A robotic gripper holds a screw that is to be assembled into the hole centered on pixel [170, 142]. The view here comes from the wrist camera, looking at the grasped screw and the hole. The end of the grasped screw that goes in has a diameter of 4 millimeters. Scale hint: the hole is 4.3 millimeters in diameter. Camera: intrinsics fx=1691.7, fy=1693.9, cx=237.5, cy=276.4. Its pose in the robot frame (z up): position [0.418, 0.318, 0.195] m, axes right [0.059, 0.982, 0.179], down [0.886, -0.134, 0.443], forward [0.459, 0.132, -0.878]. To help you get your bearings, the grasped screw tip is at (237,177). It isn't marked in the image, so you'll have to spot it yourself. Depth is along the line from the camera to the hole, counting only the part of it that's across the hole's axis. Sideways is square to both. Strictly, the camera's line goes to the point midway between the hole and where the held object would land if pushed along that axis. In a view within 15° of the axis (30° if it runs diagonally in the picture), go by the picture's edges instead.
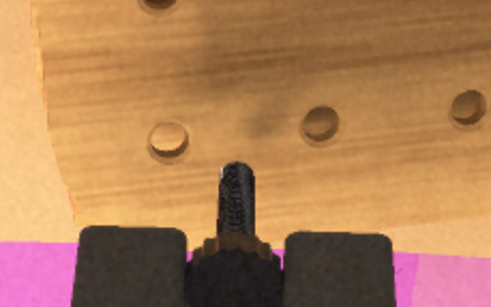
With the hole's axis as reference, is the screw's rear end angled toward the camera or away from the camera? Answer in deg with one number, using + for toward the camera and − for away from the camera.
+5
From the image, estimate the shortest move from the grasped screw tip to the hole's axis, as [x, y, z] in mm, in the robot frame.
[-2.3, -6.2, 0.0]
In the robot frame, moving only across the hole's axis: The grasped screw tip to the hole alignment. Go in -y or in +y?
-y
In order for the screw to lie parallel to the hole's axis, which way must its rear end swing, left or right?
right
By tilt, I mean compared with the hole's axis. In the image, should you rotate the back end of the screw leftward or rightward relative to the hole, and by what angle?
Rightward, 10°
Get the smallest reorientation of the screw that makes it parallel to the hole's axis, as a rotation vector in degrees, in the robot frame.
[-11, 2, 0]
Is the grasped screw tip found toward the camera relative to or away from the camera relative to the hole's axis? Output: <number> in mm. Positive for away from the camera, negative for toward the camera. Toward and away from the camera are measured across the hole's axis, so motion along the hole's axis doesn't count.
+4.0
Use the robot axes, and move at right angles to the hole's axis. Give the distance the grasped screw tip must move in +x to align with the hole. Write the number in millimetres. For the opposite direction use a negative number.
-2.3
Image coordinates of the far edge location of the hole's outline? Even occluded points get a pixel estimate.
(177,158)
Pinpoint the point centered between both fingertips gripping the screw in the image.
(235,268)
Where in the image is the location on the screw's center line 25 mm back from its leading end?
(234,274)
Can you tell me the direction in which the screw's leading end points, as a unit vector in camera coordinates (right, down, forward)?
[0.01, -0.43, 0.90]
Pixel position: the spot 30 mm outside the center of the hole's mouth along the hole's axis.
(215,258)
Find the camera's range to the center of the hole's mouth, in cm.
19.0 cm
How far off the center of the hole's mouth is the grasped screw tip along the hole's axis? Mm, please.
6.6 mm
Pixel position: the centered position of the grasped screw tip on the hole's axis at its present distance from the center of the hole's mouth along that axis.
(179,165)
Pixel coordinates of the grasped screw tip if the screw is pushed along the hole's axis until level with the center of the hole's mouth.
(226,154)
